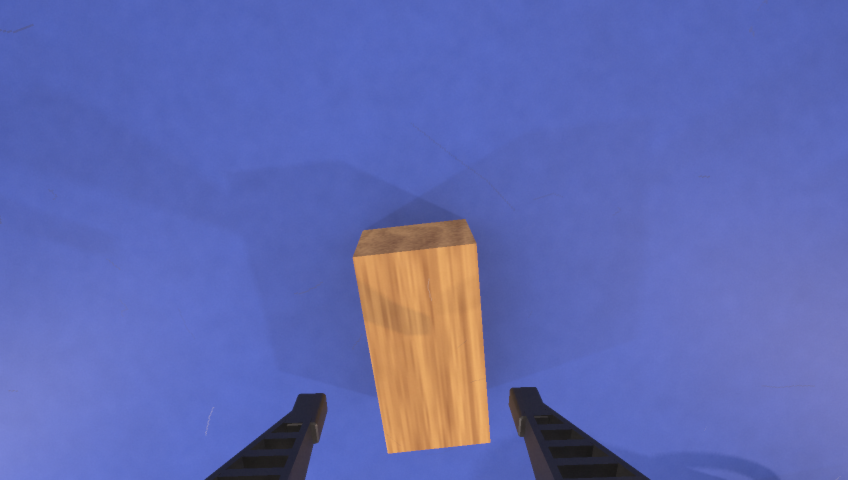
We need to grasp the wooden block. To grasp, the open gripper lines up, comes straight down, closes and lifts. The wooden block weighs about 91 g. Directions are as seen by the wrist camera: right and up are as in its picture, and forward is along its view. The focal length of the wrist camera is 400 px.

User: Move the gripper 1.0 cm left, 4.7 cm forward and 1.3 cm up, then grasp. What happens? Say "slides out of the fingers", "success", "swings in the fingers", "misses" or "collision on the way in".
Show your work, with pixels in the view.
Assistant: Open fingertips: (330, 334) and (468, 330)
Their height above the table: 0.7 cm
Way in: a finger hits the wooden block at (479, 356).
Answer: collision on the way in
